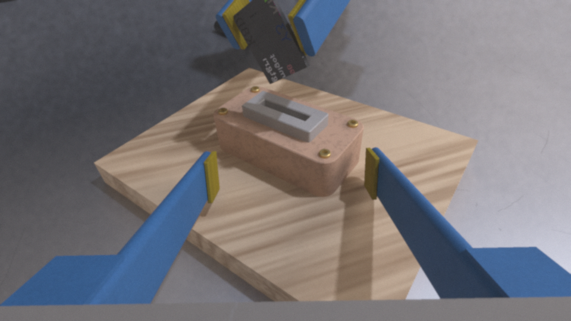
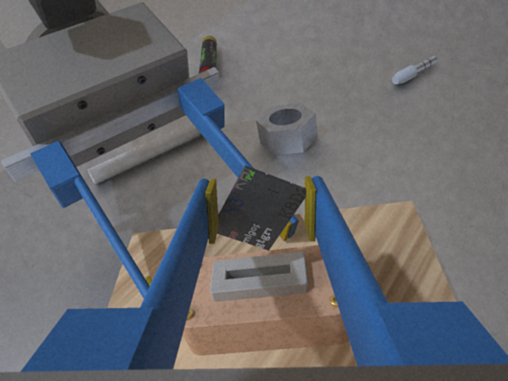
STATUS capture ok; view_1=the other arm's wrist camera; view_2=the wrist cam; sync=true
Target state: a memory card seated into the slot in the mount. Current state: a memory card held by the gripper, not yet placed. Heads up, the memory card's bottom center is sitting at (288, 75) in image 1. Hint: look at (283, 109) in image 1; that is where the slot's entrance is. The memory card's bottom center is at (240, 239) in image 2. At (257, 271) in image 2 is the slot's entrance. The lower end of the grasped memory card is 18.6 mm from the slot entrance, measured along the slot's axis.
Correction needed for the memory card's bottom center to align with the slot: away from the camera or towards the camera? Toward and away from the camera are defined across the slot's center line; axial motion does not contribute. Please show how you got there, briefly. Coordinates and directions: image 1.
Image 1: bottom at (288, 75), slot at (283, 109)
Image 2: bottom at (240, 239), slot at (257, 271)
Let g be the gap along the axis, d the offset away from image 1's camera, and s the offset to the right in image 1
s ≈ 2.8 mm
In image 1 it looks 14.1 mm out along the axis: 0.84 g + 0.55 d - 0.01 s = 14.1
In image 2 it looks 13.1 mm out along the axis: 0.66 g - 0.68 d - 0.32 s = 13.1
Solving: g = 18.5 mm, d = -2.6 mm
Answer: Away
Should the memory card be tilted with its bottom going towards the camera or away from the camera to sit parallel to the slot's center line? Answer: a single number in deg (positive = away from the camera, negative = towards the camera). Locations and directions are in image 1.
22
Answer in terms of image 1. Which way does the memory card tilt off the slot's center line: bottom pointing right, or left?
Right
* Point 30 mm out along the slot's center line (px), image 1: (280, 46)
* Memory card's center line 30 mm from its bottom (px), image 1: (252, 7)
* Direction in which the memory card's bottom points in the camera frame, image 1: [0.49, 0.82, 0.30]
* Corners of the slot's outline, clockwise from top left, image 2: (226, 270), (290, 263), (290, 272), (225, 278)
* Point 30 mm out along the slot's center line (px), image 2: (244, 217)
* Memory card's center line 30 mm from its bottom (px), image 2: (275, 183)
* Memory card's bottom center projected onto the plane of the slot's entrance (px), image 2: (248, 271)
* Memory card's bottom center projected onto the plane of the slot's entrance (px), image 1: (290, 112)
